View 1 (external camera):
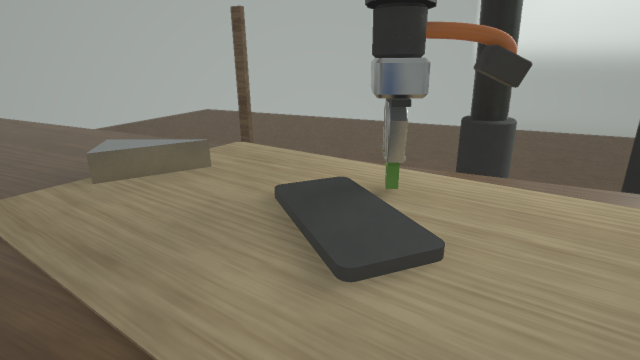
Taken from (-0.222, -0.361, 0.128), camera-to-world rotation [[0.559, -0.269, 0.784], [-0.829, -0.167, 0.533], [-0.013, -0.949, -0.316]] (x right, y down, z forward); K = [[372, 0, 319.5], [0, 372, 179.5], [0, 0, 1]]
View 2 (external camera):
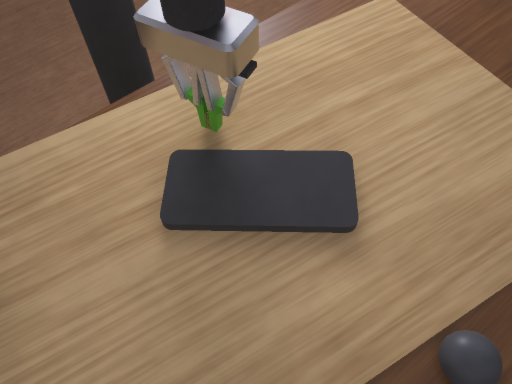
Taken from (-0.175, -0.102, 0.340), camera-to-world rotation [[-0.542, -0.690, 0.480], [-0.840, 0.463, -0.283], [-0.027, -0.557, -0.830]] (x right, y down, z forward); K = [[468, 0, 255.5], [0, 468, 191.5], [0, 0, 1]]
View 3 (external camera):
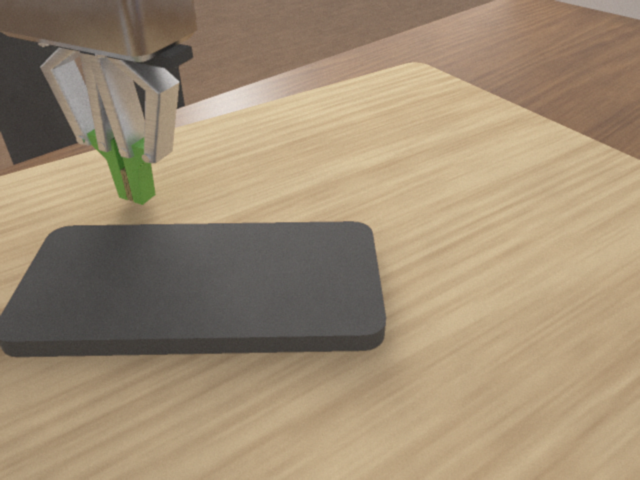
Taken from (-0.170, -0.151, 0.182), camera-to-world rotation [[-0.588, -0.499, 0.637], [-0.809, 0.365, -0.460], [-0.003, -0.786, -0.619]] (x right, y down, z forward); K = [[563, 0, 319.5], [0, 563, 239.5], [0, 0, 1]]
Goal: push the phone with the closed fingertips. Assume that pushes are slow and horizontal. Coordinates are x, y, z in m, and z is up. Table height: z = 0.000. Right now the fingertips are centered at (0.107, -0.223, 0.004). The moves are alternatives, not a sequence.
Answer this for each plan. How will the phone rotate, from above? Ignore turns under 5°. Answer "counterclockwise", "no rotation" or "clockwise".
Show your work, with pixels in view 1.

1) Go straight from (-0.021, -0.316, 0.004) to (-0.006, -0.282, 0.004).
Center of mass: (344, 215)
Path: (449, 274) to (403, 248)
Looking along the push, its line passes 0.001 m right of the center of mass.
That leaves almost no lever to turn it.
Answer: no rotation

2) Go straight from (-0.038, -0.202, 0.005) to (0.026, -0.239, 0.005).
Center of mass: (344, 215)
Path: (281, 236) to (368, 216)
Looking along the push, its line passes 0.013 m right of the center of mass.
Pushing on the right turns it counterclockwise.
Answer: counterclockwise
